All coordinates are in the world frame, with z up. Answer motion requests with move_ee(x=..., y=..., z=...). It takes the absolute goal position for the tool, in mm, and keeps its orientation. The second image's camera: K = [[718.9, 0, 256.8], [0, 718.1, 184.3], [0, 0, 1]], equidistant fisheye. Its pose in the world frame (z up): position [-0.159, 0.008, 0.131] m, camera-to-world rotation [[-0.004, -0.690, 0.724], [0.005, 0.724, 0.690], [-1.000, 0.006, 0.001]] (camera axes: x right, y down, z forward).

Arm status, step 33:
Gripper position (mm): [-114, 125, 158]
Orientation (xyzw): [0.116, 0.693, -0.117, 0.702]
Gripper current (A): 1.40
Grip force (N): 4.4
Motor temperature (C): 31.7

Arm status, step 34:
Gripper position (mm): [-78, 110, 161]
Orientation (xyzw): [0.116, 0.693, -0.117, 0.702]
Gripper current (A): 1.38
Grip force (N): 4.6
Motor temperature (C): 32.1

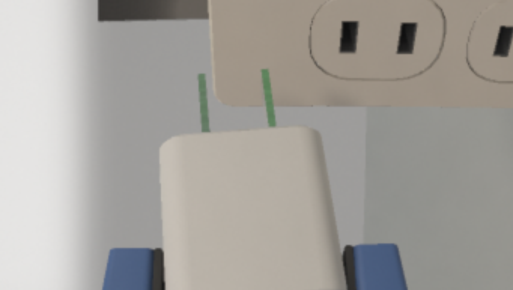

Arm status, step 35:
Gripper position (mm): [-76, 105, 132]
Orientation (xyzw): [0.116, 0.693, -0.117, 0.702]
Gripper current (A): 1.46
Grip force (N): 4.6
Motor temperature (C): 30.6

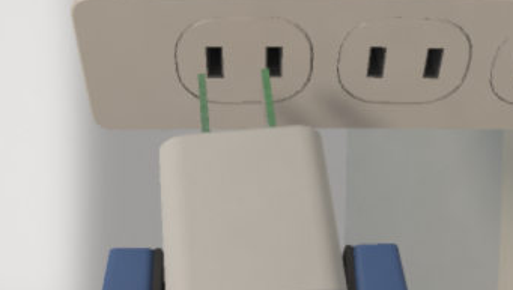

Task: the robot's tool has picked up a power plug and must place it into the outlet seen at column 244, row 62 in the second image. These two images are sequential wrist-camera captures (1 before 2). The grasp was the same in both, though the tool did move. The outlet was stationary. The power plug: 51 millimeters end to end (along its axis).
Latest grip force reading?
4.6 N

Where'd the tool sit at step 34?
[-78, 110, 161]

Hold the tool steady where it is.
move_ee(x=-76, y=105, z=132)
